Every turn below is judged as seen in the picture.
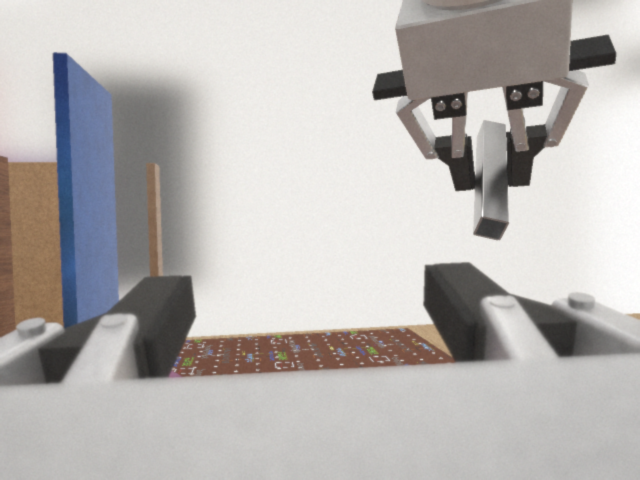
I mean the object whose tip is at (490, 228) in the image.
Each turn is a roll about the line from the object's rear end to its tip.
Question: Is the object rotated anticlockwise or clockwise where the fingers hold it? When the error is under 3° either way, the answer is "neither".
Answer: clockwise
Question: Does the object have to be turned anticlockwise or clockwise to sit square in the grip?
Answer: anticlockwise
